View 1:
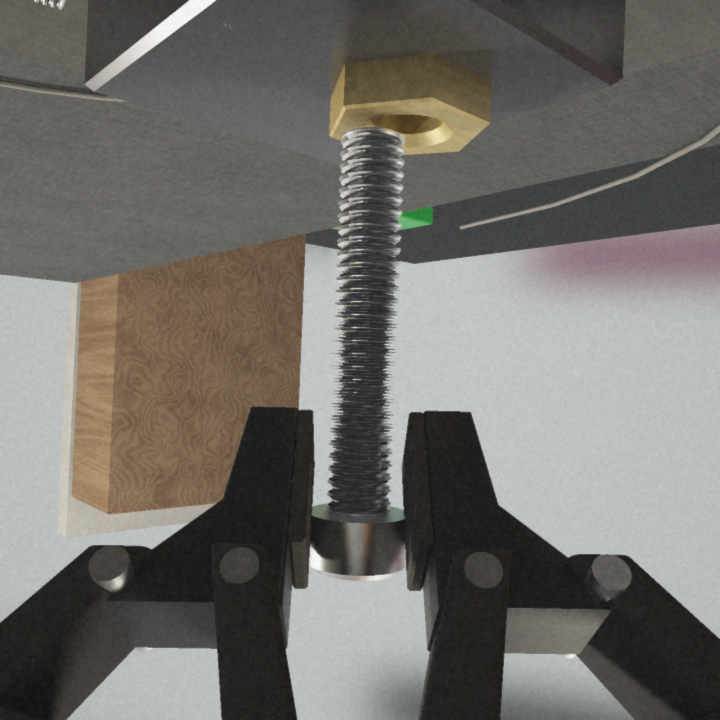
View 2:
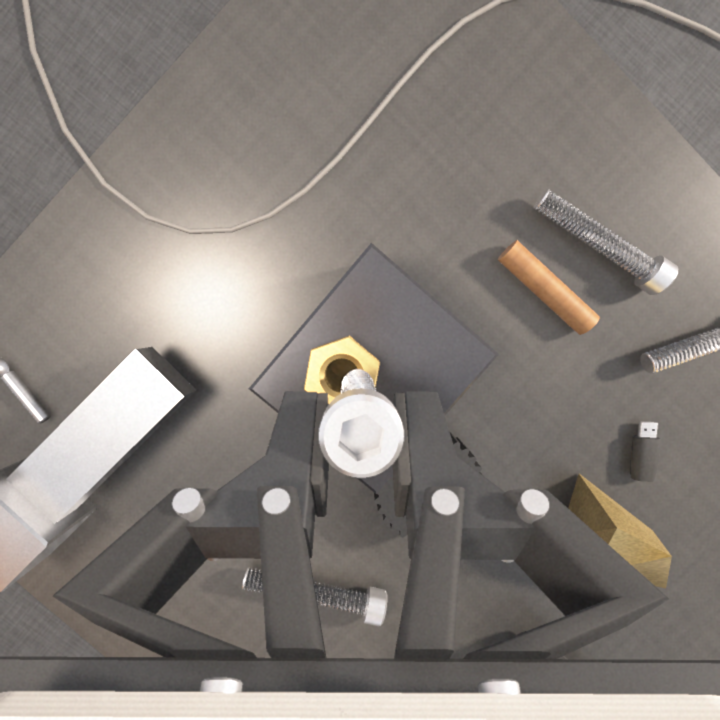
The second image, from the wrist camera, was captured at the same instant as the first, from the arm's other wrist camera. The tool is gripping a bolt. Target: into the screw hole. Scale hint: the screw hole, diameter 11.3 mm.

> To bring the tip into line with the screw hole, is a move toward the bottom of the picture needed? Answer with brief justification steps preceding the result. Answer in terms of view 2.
Tip at (358, 384), screw hole at (341, 376)
Gap along the axis ≈ 1.7 mm
Pushed straight in, it lands at (358, 383)
Its miss has a component of 7.4 px toward the bottom of the picture
Scale that way ≈ 3.08 px/mm
Offset = 7.4 / 3.08 = 2.4 mm
=> no
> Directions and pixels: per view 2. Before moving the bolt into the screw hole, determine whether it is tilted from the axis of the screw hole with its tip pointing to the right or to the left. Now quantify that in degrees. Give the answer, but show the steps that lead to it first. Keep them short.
Tip at (358, 384)
50 mm back along its center line: (360, 418)
If it were straight, that would be at (360, 418)
The difference has a component of 0.0 px to the left
At about 4.68 px/mm, that's 0.0 / 4.68 = 0.0 mm
Its rear end leans asin(0.0 / 50) = 0° that way
=> 0°
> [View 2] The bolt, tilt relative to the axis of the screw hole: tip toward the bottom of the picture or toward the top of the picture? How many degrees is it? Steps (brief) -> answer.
Tip at (358, 384)
50 mm back along its center line: (360, 418)
If it were straight, that would be at (360, 418)
The difference has a component of 0.0 px toward the top of the picture
At about 4.61 px/mm, that's 0.0 / 4.61 = 0.0 mm
Its rear end leans asin(0.0 / 50) = 0° that way
=> 0°
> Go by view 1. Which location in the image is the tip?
(373, 136)
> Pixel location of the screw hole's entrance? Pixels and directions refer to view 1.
(406, 131)
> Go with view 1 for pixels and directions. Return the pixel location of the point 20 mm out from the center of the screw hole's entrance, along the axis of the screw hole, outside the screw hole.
(401, 259)
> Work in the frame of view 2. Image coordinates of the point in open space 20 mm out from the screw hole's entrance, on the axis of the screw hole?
(339, 385)
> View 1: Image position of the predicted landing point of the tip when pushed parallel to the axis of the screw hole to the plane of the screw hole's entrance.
(373, 124)
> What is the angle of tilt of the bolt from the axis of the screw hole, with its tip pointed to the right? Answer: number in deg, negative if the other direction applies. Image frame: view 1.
0
